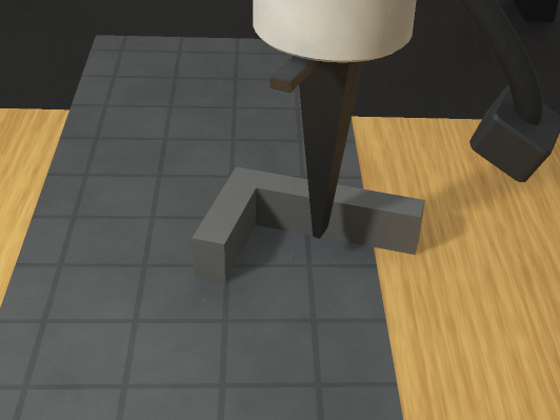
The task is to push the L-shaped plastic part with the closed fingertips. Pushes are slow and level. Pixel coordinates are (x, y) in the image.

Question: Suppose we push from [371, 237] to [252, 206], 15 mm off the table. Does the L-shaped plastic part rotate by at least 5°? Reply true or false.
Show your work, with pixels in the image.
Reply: In the image, it goes mostly left.
The center of mass is at [292, 216].
The push's line passes through the center of mass.
Pushing left, through the center of mass, slides it with almost no turn.
Answer: false
